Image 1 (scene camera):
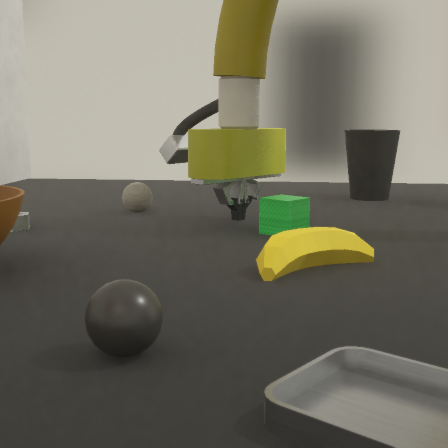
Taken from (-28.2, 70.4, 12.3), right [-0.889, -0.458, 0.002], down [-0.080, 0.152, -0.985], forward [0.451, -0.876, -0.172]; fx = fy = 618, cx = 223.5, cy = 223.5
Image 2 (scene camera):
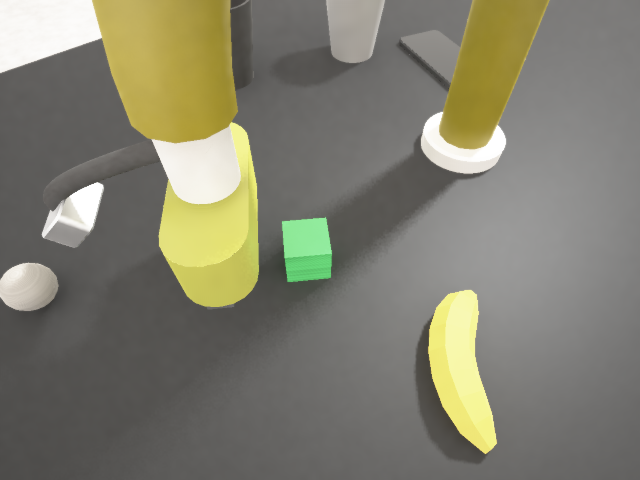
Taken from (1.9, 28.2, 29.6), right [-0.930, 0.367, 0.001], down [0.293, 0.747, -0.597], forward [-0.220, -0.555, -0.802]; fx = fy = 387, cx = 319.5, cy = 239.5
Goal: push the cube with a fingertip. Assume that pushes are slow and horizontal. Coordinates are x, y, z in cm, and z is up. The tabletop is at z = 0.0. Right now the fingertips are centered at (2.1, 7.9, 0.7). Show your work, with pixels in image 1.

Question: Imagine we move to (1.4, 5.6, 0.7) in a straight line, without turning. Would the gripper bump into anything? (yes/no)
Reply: Path of the gripper's tip: (238, 219) to (252, 217)
Height above the table: 0.7 cm to 0.7 cm
Nothing is in the way.
Answer: no
